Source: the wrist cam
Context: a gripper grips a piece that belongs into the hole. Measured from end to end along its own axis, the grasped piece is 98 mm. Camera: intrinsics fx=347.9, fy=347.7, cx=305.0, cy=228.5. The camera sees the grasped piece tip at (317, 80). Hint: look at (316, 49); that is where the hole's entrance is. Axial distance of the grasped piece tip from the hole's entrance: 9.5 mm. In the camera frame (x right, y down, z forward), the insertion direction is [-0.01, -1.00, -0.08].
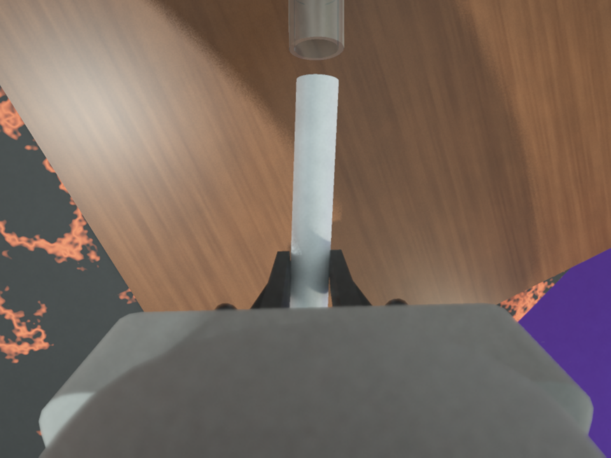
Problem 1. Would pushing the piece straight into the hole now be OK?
Not yet. Swing the piece's back end 2.5 degrees to the right and 3.2 degrees toward the viewer, pivoting on its tip. Then push it straight in.
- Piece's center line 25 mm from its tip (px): (314, 160)
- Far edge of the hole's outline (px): (316, 58)
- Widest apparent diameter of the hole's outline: 44 px
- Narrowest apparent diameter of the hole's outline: 19 px
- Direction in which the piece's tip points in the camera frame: [0.04, -0.99, -0.14]
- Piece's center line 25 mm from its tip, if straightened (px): (317, 160)
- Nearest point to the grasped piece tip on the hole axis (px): (316, 80)
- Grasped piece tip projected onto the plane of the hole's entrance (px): (317, 49)
